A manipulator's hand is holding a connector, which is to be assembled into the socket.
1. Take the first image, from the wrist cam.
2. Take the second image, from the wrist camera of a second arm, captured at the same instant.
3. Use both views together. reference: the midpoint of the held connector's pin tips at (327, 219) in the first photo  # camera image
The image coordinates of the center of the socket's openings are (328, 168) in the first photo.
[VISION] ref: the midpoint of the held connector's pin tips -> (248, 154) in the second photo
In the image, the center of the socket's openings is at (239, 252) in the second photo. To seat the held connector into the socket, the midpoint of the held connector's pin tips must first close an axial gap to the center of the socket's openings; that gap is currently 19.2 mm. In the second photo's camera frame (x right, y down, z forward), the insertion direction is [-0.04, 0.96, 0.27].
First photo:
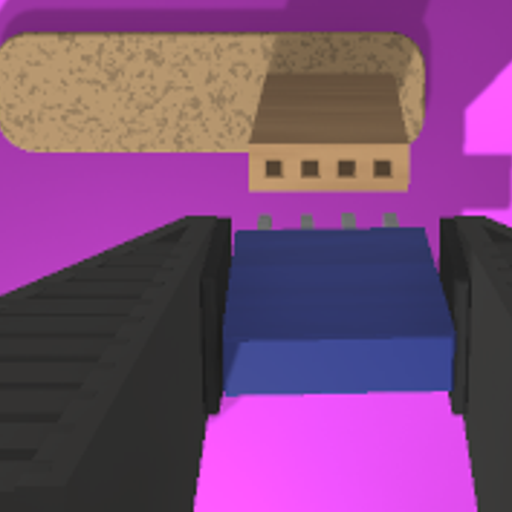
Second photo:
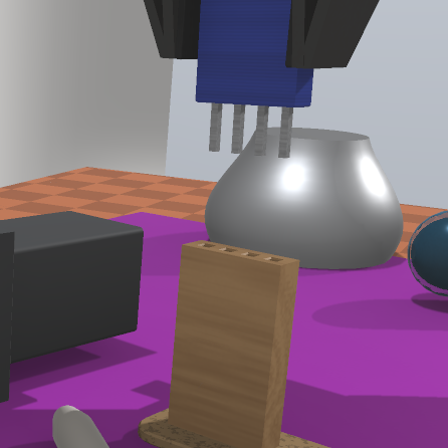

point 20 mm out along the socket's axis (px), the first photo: (327, 224)
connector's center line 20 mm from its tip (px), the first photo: (333, 296)
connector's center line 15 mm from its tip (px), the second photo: (253, 73)
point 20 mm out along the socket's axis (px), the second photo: (249, 149)
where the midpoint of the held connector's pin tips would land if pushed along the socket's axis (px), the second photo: (238, 252)
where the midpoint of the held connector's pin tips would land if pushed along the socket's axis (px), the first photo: (328, 166)
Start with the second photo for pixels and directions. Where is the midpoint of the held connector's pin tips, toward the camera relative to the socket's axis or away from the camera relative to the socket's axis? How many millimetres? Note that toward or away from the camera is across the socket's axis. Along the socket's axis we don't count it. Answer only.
0.3 mm toward
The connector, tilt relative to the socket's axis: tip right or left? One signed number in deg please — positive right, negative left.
1
